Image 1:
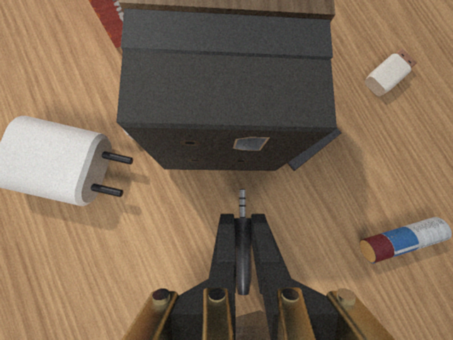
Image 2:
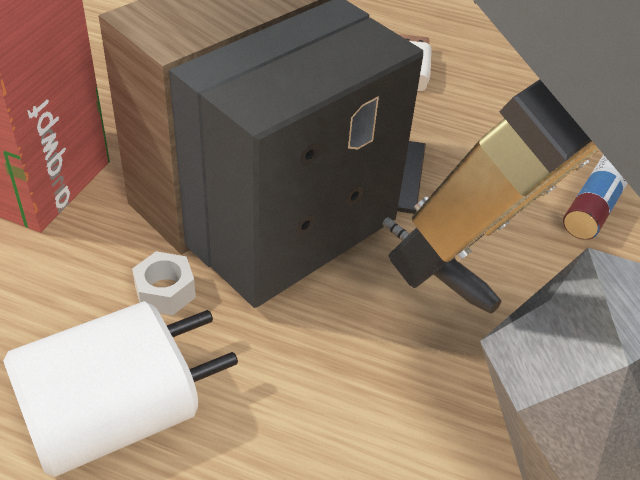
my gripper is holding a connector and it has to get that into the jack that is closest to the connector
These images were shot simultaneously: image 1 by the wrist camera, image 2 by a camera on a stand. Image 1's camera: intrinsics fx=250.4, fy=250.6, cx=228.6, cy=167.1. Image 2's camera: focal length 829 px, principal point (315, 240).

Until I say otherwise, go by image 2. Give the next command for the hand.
Move the connector 2 mm toward the camera. Then guide it straight in.

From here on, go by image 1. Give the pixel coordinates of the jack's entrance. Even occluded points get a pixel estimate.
(240, 161)

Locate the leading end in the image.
(242, 189)

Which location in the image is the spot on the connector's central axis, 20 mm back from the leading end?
(242, 230)

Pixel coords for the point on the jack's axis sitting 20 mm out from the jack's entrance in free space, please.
(240, 201)

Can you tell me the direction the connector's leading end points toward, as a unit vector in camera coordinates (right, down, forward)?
[0.00, -0.98, 0.19]

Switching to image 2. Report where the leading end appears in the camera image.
(384, 220)

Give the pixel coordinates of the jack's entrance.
(354, 195)

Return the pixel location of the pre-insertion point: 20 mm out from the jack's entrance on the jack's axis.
(396, 228)

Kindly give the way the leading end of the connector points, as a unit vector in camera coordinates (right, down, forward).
[-0.67, -0.56, 0.49]

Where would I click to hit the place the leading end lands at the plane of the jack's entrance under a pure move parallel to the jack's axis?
(356, 198)

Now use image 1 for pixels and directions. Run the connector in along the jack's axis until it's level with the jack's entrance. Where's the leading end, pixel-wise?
(242, 161)

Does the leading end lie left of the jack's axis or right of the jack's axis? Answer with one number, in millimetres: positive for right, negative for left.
1

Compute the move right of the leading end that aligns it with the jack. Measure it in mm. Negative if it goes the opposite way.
-1
